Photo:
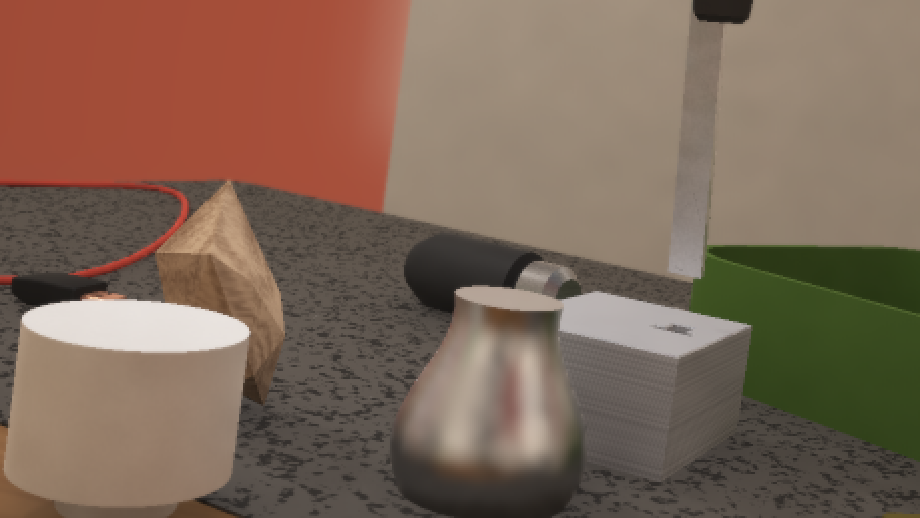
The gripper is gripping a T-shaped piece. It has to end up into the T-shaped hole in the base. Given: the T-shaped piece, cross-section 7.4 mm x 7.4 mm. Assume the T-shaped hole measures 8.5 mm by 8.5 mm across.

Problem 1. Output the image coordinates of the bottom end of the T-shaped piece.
(690, 271)
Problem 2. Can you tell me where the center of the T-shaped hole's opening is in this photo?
(677, 328)
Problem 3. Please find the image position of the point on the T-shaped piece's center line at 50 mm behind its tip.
(711, 38)
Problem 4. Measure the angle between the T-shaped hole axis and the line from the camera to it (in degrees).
79°
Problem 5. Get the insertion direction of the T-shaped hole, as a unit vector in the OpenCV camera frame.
[-0.14, 0.99, 0.05]
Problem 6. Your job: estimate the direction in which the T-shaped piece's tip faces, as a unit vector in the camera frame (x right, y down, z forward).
[-0.08, 0.98, 0.20]
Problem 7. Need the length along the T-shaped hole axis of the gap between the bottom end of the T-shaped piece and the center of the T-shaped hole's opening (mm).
10.4 mm
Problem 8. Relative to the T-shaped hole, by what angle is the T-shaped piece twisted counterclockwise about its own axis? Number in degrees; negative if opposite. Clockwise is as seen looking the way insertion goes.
-1
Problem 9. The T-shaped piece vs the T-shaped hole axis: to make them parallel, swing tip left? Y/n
yes
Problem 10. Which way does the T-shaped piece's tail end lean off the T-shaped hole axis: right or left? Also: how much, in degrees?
left, 3°
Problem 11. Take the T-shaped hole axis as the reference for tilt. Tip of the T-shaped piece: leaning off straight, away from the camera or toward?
Away
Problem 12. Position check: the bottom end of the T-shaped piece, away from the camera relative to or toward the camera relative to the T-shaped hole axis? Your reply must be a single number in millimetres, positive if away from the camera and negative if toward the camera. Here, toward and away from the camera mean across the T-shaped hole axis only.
11.3
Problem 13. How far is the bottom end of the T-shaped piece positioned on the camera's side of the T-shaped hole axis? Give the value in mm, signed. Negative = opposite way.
-11.3
